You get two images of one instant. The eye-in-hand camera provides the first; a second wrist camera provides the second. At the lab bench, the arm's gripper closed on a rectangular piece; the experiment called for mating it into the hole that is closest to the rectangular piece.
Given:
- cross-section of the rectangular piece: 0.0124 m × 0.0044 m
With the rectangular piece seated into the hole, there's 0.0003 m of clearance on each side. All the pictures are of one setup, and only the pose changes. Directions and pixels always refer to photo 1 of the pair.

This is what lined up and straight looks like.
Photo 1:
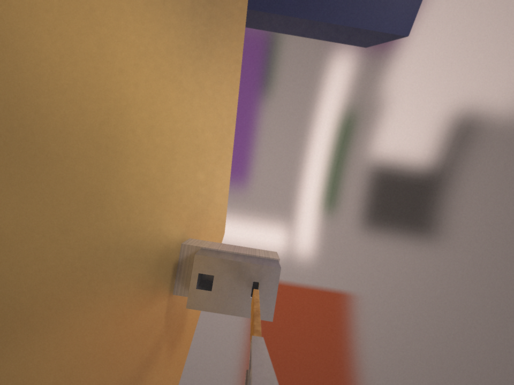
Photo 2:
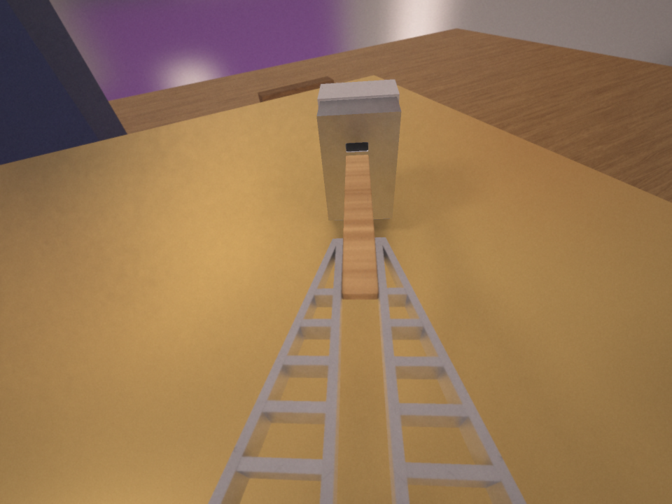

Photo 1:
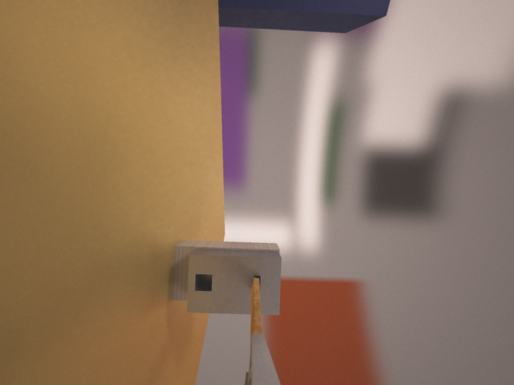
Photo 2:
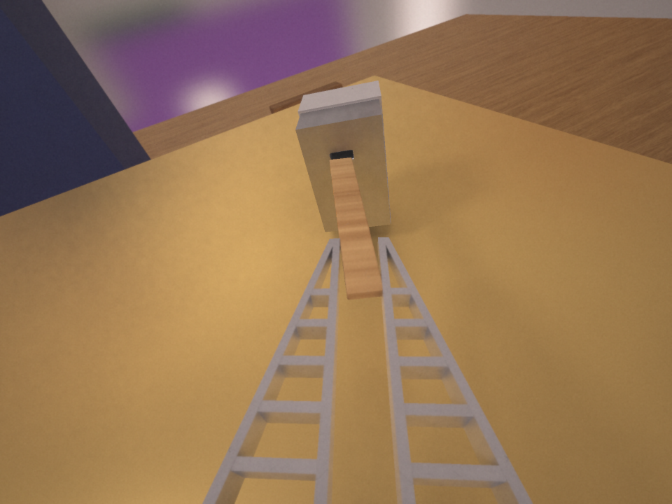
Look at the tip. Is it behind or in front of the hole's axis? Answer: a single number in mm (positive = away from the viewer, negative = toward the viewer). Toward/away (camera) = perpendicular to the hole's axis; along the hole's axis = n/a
-0.9

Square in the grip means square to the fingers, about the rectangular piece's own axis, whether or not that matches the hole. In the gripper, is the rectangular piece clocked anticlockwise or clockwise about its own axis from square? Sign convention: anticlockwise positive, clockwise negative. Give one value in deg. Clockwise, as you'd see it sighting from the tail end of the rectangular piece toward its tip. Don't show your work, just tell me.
0

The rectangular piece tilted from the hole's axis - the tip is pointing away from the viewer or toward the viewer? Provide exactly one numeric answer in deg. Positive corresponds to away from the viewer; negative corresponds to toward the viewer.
-7

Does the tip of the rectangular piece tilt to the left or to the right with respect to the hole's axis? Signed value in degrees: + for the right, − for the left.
0

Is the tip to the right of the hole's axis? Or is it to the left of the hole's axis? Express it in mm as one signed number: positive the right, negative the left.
-1.4
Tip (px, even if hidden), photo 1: (255, 285)
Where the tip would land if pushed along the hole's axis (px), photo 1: (255, 283)
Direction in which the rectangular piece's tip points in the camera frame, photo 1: [-0.02, -0.10, 0.99]

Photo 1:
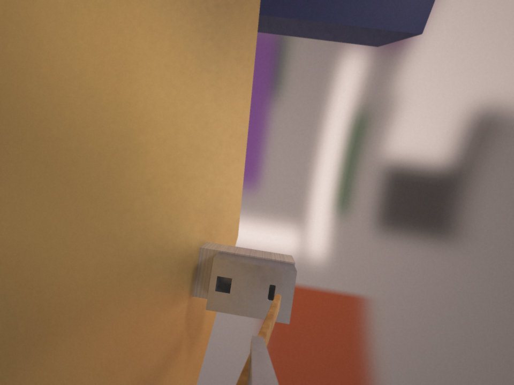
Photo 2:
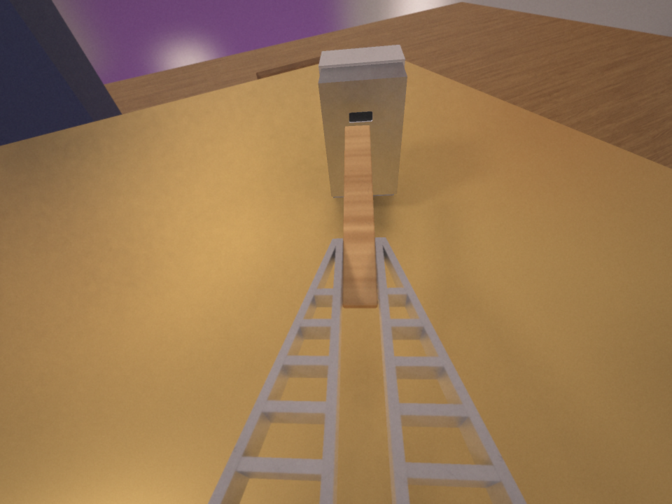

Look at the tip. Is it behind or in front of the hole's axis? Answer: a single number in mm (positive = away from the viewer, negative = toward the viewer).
-1.0

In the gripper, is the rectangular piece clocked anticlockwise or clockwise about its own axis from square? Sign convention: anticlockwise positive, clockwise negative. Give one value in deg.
0

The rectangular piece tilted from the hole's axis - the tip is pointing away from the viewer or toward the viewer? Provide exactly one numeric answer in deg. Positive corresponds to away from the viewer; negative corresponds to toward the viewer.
3

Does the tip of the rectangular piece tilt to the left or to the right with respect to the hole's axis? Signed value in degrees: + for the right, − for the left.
12

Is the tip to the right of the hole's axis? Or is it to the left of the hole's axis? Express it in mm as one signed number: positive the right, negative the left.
4.0
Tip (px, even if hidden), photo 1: (277, 302)
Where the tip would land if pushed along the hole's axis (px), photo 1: (276, 291)
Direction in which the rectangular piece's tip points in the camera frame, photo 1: [0.25, 0.06, 0.97]

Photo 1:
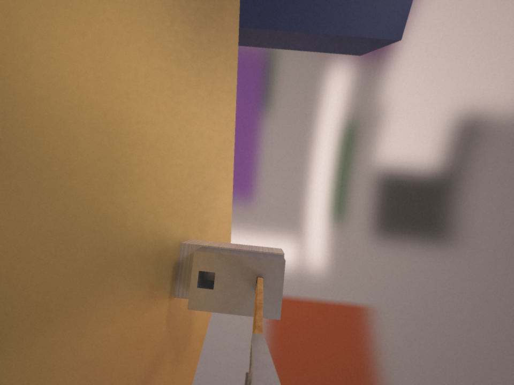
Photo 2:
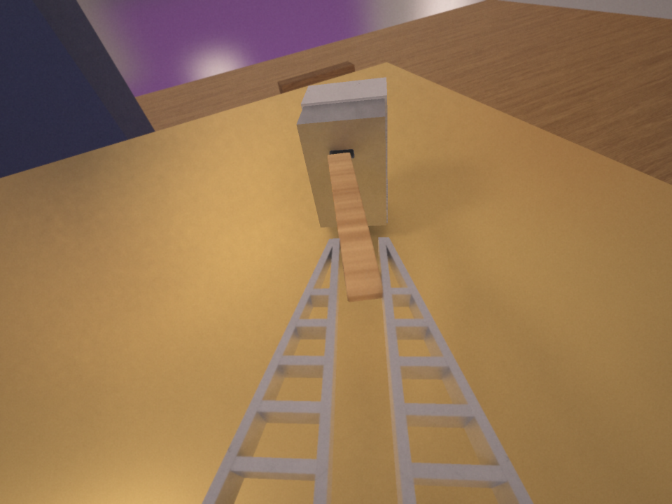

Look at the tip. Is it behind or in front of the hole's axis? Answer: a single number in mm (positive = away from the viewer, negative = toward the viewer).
-1.5

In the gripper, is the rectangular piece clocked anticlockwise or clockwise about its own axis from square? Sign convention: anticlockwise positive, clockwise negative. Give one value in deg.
0

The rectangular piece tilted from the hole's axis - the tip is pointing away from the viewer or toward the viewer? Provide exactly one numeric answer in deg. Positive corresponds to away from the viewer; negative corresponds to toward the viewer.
-11

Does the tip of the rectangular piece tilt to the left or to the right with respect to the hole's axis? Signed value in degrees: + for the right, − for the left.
1

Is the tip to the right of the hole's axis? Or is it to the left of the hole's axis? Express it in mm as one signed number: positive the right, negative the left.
0.1
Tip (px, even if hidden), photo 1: (259, 284)
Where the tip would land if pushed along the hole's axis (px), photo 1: (259, 284)
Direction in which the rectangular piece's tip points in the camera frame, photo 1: [0.03, -0.11, 0.99]
